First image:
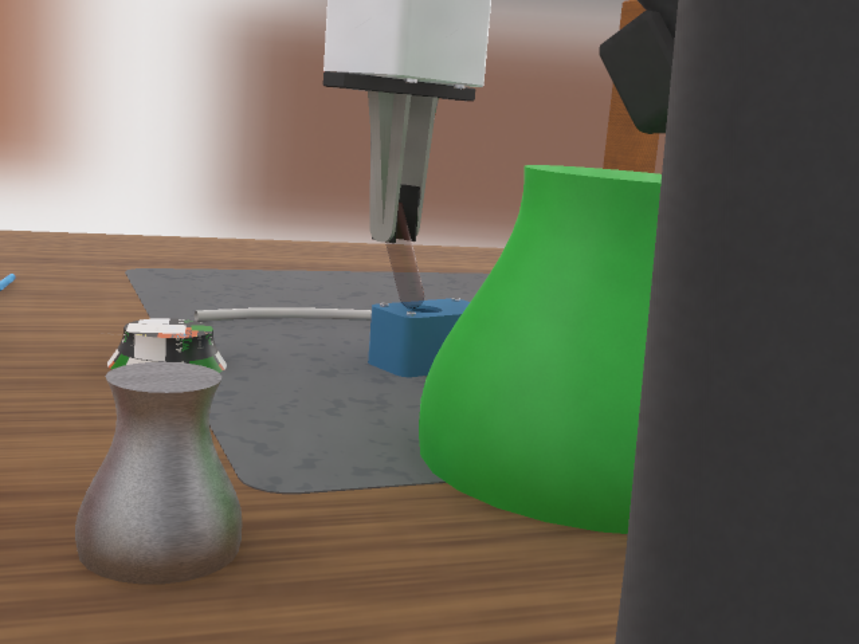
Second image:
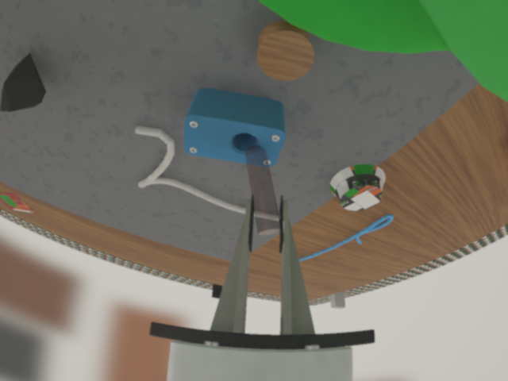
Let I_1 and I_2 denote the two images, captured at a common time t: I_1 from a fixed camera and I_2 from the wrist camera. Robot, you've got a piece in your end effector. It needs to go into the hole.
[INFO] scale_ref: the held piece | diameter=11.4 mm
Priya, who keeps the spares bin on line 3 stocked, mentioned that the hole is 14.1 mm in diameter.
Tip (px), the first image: [414, 307]
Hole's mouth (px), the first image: [424, 308]
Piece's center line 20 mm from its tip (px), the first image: [404, 265]
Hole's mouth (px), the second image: [244, 144]
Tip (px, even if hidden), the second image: [254, 147]
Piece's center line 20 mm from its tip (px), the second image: [260, 180]
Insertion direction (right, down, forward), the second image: [0.05, -0.81, 0.58]
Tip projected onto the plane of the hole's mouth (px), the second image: [254, 146]
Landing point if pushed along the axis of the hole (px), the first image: [414, 309]
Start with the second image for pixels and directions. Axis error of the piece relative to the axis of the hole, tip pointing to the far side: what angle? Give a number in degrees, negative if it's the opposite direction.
-13
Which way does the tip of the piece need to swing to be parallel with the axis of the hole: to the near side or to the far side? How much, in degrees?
13 deg to the far side
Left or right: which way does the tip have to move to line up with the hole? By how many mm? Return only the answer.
5.3 mm left
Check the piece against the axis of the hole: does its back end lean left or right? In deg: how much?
13 deg right
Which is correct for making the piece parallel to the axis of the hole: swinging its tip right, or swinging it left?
Right
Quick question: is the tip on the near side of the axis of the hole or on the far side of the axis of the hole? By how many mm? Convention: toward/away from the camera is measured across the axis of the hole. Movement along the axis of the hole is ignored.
0.8 mm to the far side
